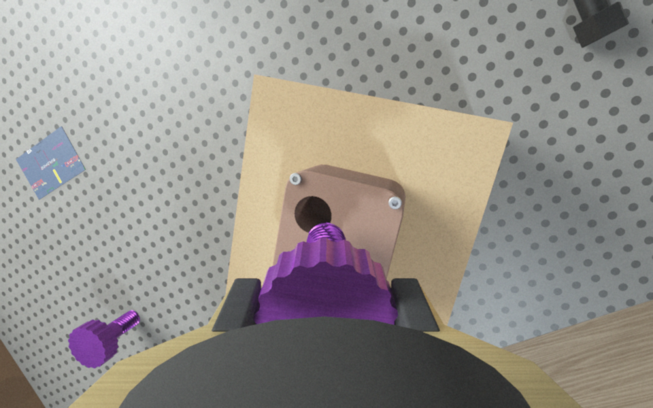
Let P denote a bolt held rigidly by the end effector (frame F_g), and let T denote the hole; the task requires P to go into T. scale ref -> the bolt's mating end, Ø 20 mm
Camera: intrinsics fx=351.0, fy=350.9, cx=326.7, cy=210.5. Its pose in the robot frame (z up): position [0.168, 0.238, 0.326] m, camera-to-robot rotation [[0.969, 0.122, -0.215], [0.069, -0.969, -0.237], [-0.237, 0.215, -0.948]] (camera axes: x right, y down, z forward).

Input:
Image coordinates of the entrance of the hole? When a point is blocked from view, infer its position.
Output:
(312, 215)
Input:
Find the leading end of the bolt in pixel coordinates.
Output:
(326, 240)
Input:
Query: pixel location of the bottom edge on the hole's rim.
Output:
(312, 233)
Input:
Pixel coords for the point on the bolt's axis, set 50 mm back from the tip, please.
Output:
(326, 298)
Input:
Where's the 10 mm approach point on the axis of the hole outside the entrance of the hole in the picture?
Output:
(307, 219)
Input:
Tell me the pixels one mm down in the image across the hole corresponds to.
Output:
1.8
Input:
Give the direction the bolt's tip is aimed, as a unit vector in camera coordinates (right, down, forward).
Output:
[0.00, -0.36, 0.93]
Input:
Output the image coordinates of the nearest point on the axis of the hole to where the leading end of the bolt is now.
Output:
(306, 220)
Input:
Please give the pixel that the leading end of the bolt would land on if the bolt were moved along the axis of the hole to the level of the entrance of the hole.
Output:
(331, 233)
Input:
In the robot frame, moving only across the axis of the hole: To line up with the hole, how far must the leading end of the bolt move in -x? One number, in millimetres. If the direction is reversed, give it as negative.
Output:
+10.9
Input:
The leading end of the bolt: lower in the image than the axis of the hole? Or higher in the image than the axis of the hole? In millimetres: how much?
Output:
lower, 9.8 mm
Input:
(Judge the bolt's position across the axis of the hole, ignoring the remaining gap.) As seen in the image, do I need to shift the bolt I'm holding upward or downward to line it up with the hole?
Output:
upward
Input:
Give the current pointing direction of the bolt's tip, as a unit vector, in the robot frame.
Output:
[-0.24, 0.12, -0.96]
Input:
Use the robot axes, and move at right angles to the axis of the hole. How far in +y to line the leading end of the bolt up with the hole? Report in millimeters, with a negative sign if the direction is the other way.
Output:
+9.0
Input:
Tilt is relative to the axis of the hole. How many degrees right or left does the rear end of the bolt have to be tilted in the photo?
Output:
14° left.
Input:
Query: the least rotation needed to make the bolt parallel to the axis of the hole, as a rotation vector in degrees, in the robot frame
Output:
[-7, -14, 0]
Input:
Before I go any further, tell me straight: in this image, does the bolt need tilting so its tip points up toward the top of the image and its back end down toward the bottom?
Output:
No
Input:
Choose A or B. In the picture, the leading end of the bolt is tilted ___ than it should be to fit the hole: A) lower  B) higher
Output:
B
